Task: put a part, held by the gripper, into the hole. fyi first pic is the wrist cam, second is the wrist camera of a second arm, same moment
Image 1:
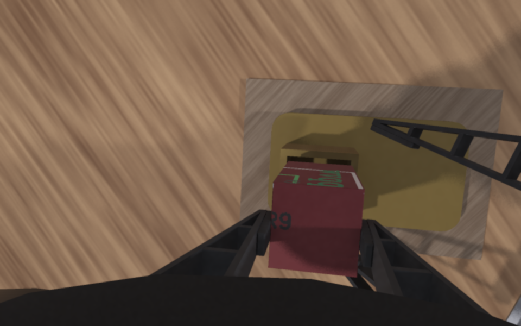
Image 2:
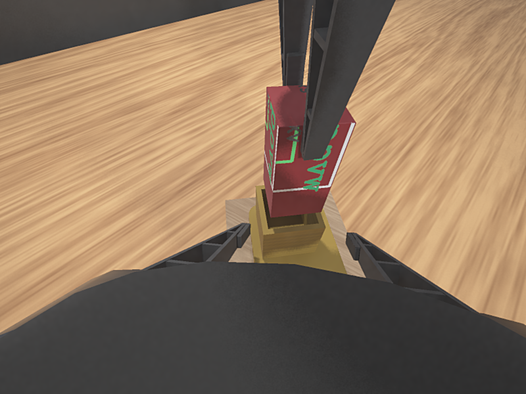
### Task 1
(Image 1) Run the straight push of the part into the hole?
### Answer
Yes. It's lined up and straight, so slide it straight in.
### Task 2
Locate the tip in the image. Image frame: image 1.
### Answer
(317, 194)
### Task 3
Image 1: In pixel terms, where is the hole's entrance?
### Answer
(316, 189)
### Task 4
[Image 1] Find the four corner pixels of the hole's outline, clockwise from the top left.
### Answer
(287, 155), (351, 160), (346, 223), (283, 217)
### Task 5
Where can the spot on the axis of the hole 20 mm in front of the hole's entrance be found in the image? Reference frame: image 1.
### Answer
(315, 199)
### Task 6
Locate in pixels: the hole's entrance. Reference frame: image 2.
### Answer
(288, 205)
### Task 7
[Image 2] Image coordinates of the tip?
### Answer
(290, 195)
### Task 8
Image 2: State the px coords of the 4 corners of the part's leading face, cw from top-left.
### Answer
(263, 179), (308, 175), (321, 212), (270, 217)
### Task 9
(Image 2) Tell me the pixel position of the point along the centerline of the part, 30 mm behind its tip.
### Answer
(298, 151)
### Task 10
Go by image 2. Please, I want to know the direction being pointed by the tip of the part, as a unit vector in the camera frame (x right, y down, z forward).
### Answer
[-0.03, 0.61, 0.79]
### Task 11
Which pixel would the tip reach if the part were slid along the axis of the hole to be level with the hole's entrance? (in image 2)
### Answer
(288, 206)
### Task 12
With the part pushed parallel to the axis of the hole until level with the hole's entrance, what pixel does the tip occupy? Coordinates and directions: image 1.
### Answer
(317, 189)
